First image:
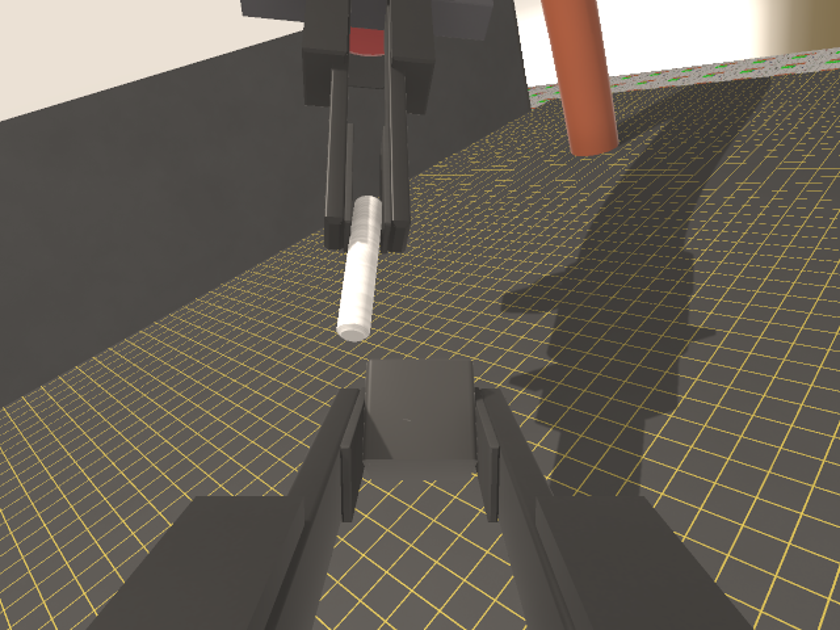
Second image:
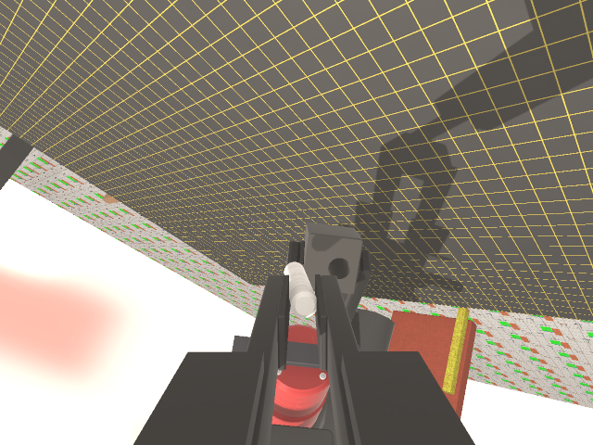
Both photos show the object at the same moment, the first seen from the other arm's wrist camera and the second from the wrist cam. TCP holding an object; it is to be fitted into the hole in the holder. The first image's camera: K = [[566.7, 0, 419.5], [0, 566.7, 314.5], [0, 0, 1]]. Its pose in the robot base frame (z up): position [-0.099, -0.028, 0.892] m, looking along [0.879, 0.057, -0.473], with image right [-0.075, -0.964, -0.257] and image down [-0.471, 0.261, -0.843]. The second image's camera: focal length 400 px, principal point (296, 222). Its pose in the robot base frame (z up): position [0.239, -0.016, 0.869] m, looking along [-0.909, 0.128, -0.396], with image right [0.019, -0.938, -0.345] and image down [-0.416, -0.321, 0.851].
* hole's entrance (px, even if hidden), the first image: (434, 375)
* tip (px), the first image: (352, 336)
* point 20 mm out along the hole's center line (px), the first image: (433, 313)
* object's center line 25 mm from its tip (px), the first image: (361, 268)
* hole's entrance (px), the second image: (339, 268)
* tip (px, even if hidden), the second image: (294, 271)
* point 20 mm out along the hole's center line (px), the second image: (344, 281)
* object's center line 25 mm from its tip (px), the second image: (298, 284)
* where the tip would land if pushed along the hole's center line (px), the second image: (293, 263)
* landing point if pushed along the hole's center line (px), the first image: (350, 374)
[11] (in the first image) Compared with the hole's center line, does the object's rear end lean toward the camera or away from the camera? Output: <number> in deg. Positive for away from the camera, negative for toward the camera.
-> +5
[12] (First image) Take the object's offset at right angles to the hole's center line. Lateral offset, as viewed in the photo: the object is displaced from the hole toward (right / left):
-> Left
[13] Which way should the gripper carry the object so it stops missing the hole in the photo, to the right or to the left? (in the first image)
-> It should carry it to the right.
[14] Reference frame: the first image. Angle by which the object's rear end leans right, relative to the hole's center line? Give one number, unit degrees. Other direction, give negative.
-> +3
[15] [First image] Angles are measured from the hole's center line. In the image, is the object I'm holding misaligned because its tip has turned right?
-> No
